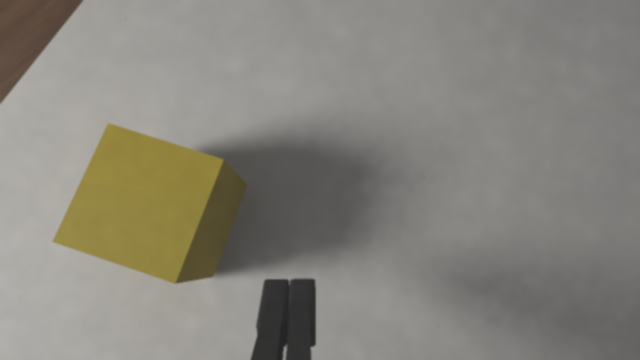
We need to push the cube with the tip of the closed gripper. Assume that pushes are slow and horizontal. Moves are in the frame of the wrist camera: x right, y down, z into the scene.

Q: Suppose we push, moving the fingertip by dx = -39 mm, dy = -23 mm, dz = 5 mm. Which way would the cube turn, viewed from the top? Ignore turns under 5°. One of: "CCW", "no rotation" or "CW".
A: no rotation

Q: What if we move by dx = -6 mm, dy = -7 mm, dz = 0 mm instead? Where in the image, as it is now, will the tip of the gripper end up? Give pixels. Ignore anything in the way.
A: [274, 268]

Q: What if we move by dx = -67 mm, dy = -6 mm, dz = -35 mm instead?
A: [19, 307]
